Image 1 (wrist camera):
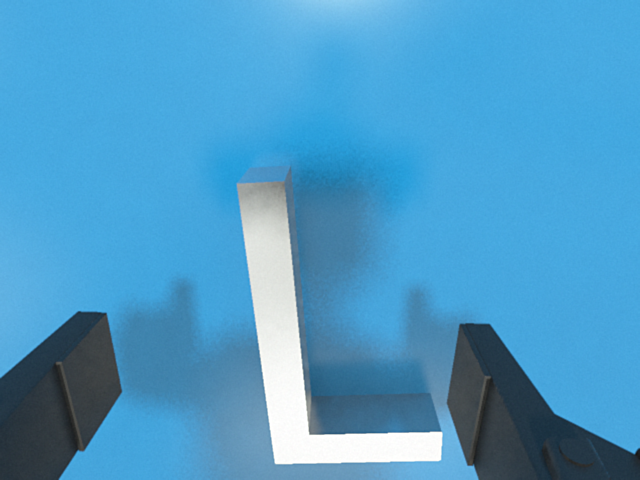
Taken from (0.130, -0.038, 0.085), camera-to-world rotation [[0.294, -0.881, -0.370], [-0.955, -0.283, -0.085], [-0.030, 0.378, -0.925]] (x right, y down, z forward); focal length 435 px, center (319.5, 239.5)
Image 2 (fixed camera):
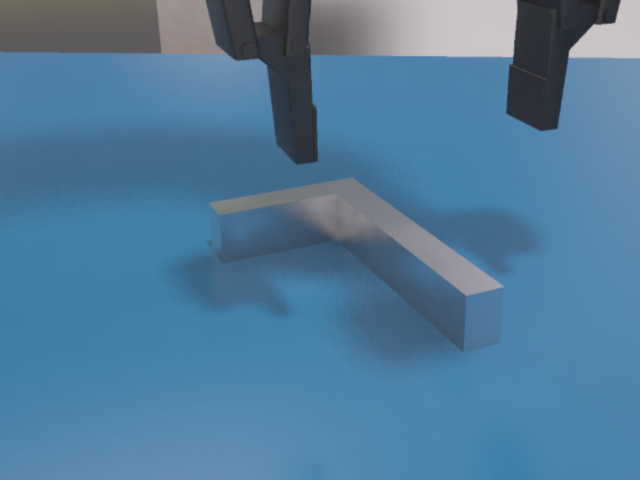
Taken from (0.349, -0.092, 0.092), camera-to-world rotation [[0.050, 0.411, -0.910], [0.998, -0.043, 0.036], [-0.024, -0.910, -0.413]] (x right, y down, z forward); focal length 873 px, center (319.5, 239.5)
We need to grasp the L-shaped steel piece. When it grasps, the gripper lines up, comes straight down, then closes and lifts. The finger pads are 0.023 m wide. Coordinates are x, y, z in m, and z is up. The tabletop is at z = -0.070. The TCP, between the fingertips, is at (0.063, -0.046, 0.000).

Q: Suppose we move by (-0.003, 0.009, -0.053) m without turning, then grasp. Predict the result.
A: It's held firmly, and lifts cleanly.

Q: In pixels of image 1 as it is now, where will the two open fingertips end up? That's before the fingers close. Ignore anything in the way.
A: (157, 261) and (385, 267)

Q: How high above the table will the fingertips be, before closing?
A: 0.017 m
